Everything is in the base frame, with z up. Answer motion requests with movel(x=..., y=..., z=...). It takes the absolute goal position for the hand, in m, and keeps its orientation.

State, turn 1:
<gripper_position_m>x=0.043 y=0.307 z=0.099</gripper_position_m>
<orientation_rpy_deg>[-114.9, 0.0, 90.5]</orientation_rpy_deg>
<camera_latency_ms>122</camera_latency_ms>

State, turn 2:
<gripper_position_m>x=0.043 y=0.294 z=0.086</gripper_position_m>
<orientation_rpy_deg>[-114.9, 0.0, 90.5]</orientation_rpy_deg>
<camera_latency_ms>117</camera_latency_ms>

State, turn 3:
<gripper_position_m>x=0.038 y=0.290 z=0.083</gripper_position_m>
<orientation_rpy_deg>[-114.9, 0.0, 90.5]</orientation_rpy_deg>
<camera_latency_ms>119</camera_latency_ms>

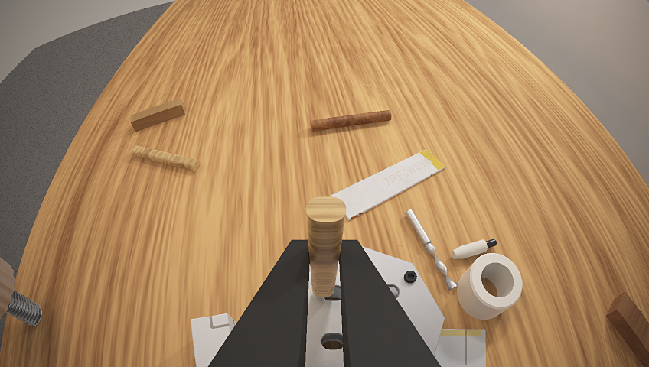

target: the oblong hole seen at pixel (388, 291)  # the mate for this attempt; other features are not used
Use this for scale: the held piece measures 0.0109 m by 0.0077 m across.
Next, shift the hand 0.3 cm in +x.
movel(x=0.041, y=0.290, z=0.083)
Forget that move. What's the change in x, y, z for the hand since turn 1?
x=-0.005 y=-0.017 z=-0.016
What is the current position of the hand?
x=0.038 y=0.290 z=0.083
